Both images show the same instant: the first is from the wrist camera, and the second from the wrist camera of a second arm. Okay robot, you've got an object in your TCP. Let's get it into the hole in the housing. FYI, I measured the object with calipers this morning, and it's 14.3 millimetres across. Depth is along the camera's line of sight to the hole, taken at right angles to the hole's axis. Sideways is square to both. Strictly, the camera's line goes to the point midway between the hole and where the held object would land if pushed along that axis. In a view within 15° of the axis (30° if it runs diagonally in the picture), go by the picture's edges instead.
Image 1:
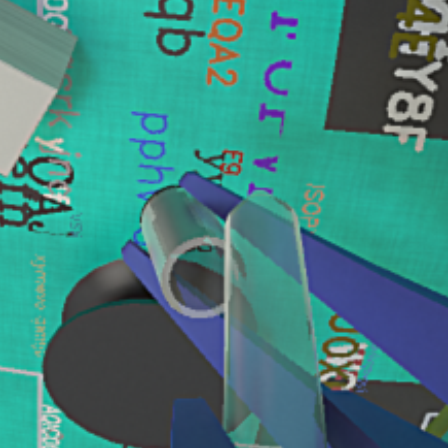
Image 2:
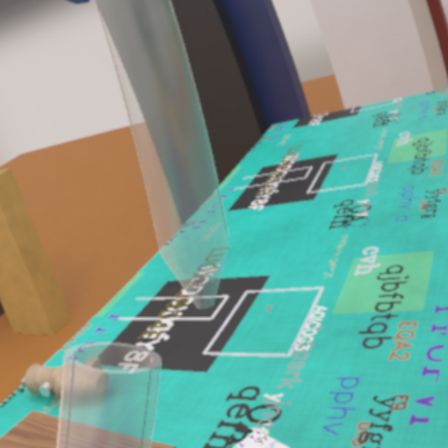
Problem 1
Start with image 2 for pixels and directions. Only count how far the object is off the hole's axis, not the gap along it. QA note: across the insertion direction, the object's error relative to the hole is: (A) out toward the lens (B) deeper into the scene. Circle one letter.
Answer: B
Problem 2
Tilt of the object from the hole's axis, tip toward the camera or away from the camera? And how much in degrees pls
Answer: away, 7.1°
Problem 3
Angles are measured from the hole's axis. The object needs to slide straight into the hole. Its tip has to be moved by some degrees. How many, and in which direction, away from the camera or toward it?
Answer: 7.1 degrees, toward the camera.
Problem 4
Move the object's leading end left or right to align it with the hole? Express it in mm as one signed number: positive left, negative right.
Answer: 17.4
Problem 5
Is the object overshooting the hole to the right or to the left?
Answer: right
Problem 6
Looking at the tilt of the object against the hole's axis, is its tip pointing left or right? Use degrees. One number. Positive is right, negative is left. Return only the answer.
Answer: 14.6
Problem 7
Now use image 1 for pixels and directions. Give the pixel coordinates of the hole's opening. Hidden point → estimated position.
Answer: (203, 278)
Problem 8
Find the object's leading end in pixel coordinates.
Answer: (259, 197)
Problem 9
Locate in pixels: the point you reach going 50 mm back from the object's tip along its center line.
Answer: (270, 346)
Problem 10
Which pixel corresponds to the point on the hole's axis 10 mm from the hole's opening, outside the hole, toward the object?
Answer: (211, 294)
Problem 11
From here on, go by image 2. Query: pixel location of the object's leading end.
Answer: (205, 305)
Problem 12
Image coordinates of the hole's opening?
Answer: (112, 356)
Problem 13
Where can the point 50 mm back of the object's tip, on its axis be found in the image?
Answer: (150, 59)
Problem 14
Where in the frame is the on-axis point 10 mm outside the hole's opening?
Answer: (116, 305)
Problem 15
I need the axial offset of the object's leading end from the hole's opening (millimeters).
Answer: 8.0 mm
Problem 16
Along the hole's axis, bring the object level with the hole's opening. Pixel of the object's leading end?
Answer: (201, 343)
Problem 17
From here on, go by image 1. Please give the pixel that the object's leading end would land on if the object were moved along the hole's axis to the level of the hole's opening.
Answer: (251, 187)
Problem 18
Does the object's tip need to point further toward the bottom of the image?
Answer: Yes
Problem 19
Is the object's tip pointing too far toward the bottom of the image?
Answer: No
